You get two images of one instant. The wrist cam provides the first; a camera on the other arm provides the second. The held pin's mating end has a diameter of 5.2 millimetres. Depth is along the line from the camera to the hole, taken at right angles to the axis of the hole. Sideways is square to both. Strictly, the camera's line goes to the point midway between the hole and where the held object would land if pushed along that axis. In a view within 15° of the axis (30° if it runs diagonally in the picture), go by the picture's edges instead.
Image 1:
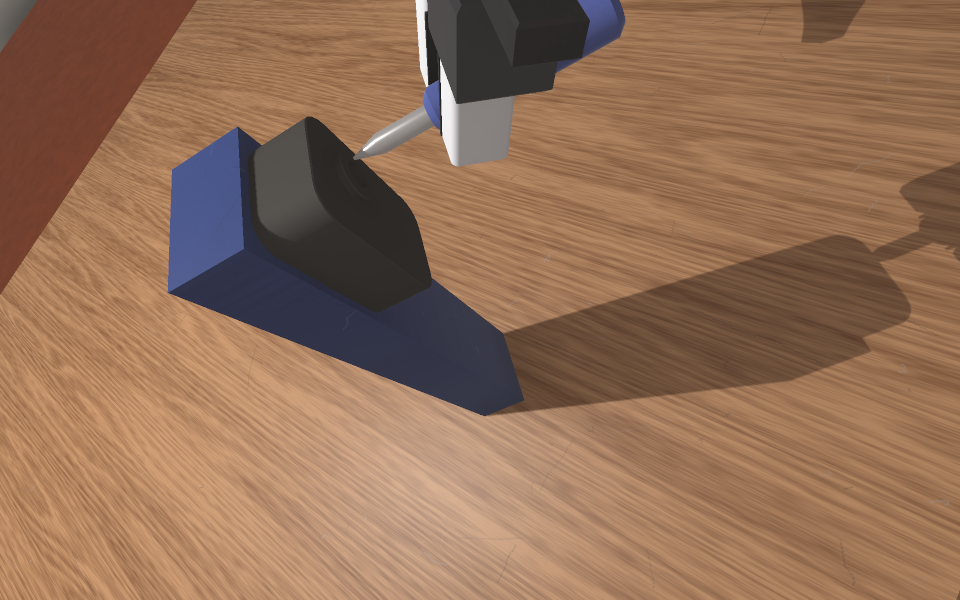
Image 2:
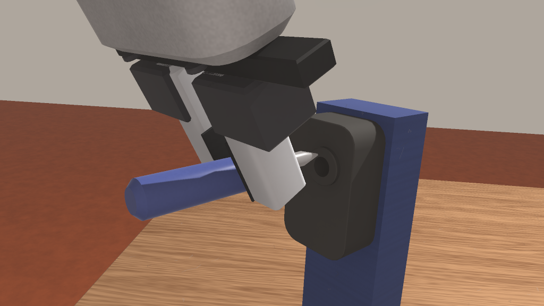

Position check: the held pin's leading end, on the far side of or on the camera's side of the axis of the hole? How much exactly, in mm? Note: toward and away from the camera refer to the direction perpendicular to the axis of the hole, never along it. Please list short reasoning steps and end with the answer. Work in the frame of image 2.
Image 2: tip at x=317, y=154, hole at x=321, y=166
Image 1: tip at x=354, y=158, hole at x=357, y=174
Let g be the gap along the axis, d the offset away from image 2's camera, and s the offset downward in image 2
s ≈ -4.7 mm
In image 2 it looks 0.4 mm out along the axis: 0.7 g + 0.71 d + 0.02 s = 0.4
In image 1 it looks 1.3 mm out along the axis: 0.94 g - 0.14 d + 0.32 s = 1.3
Solving: g = 2.7 mm, d = -2.0 mm
=> 2.0 mm to the camera's side
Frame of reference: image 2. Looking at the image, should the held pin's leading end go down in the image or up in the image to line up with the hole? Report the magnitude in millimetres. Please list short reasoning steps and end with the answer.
Tip at x=317, y=154, hole at x=321, y=166
Gap along the axis ≈ 2.6 mm
Pushed straight in, it lands at x=322, y=153
Its miss has a component of 12.8 px up in the image
Scale that way ≈ 2.75 px/mm
Offset = 12.8 / 2.75 = 4.7 mm
=> 4.7 mm down
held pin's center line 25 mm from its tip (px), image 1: x=441, y=108
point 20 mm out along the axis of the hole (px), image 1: x=423, y=136
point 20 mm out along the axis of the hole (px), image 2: x=280, y=176
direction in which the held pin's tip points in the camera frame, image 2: [0.76, -0.17, 0.63]
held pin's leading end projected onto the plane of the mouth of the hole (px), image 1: x=345, y=163
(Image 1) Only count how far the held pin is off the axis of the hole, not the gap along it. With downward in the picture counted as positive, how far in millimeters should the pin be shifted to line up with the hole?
+3.7 mm
